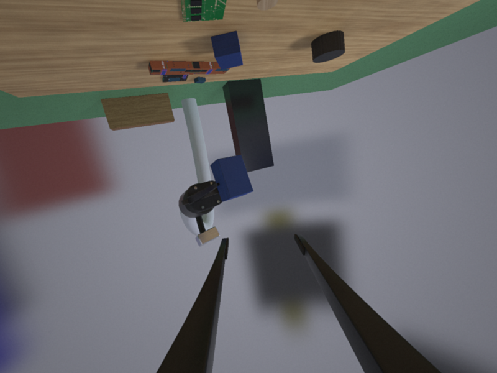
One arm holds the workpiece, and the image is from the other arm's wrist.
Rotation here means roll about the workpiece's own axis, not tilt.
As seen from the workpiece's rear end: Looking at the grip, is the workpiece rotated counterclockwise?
yes

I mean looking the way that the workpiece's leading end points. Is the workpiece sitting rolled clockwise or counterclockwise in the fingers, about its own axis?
counterclockwise
